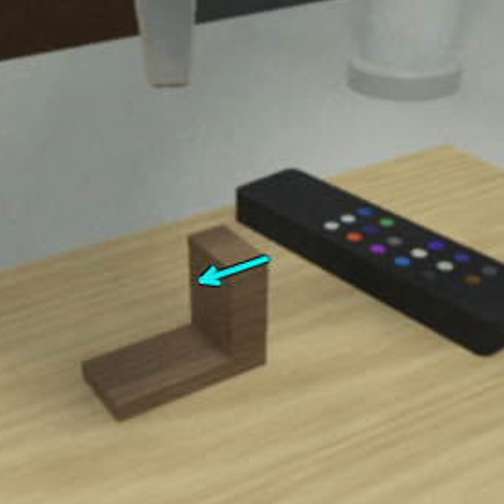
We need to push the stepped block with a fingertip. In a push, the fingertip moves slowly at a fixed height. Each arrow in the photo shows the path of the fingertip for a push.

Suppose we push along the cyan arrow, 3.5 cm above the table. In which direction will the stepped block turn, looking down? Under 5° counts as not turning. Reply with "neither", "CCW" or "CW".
CCW

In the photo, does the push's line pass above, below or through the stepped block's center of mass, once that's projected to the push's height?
Above it

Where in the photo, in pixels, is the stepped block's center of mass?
(203, 324)

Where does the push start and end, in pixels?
From (265, 258) to (201, 280)
